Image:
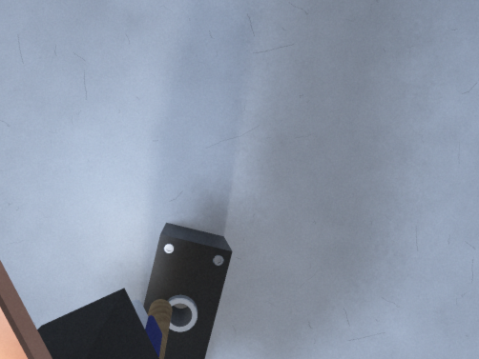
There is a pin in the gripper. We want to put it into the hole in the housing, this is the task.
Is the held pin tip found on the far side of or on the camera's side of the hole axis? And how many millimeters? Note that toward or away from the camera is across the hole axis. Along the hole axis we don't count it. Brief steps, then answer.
Tip at (161, 309), hole at (180, 315)
Gap along the axis ≈ 6.6 mm
Pushed straight in, it lands at (161, 305)
Its miss has a component of 6.8 px towards the camera
Scale that way ≈ 2.09 px/mm
Offset = 6.8 / 2.09 = 3.3 mm
Final answer: 3.3 mm to the camera's side

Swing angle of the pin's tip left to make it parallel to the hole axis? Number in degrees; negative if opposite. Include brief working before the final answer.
Tip at (161, 309)
10 mm back along its center line: (159, 315)
If it were straight, that would be at (159, 315)
The difference has a component of 0.3 px left
At about 2.32 px/mm, that's 0.3 / 2.32 = 0.1 mm
Its back end leans asin(0.1 / 10) = 1° that way, so its tip points right
Final answer: 1

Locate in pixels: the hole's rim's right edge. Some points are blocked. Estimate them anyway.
(192, 316)

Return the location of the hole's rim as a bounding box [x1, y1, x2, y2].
[167, 303, 192, 326]

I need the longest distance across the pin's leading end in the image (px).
19

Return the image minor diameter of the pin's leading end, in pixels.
18

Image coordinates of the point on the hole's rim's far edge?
(178, 326)

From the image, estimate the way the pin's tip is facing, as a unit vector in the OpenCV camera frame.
[0.00, -0.16, 0.99]
